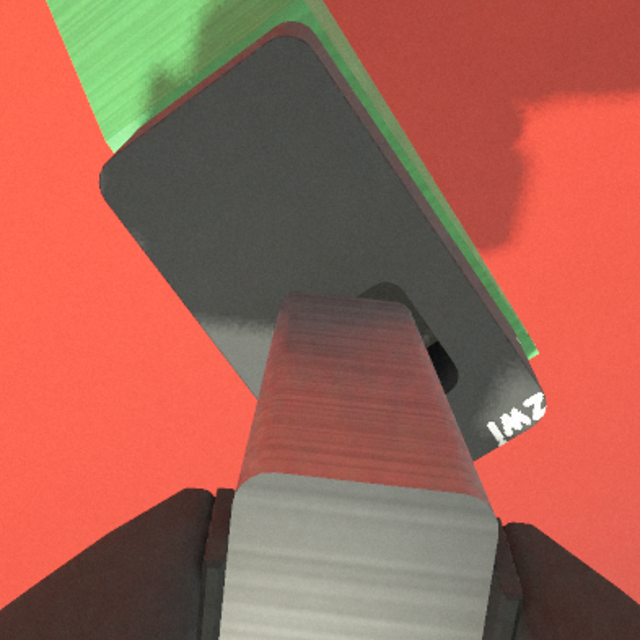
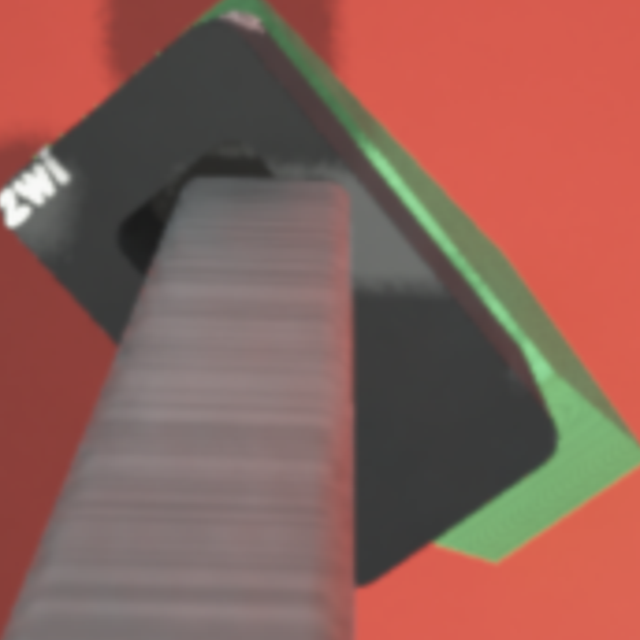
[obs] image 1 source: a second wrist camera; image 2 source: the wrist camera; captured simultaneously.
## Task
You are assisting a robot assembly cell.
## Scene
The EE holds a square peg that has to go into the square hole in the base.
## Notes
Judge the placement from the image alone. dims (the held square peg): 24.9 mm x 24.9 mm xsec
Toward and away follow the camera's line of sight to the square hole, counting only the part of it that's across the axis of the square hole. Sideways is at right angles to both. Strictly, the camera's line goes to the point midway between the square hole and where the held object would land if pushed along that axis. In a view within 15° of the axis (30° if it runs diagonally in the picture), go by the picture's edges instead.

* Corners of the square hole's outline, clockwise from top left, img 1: (277, 348), (391, 273), (466, 381), (353, 451)
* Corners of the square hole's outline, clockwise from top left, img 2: (105, 234), (235, 128), (345, 261), (216, 360)
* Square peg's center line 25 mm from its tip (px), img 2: (252, 331)
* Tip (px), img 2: (265, 257)
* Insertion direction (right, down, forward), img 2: [0.00, -0.29, 0.96]
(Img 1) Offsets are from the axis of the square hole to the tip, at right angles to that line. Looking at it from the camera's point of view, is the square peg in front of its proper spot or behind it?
front
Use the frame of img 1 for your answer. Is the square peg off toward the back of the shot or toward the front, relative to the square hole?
Toward the front
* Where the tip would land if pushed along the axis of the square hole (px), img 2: (266, 254)
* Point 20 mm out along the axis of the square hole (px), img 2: (208, 283)
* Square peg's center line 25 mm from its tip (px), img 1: (342, 394)
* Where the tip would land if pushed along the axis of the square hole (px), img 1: (340, 358)
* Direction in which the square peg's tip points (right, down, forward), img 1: [0.06, -0.23, 0.97]
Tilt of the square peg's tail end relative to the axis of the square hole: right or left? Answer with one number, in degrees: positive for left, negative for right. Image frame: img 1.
-1
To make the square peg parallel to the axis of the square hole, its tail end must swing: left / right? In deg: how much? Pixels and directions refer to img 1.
1° left
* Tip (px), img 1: (340, 361)
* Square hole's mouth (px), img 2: (225, 247)
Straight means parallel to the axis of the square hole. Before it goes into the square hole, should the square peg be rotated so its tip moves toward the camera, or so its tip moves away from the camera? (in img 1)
It should be rotated so its tip moves toward the camera.
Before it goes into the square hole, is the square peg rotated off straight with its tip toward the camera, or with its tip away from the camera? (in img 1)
It's rotated with its tip away from the camera.
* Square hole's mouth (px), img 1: (372, 365)
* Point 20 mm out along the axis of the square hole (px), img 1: (376, 405)
